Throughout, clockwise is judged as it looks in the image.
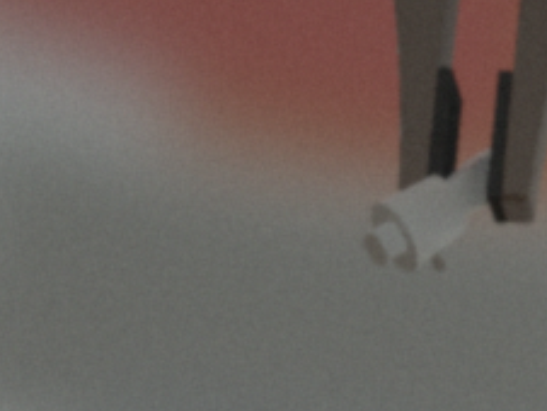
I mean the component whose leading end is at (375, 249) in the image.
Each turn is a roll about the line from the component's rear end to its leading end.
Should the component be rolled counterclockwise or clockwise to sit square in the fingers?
clockwise
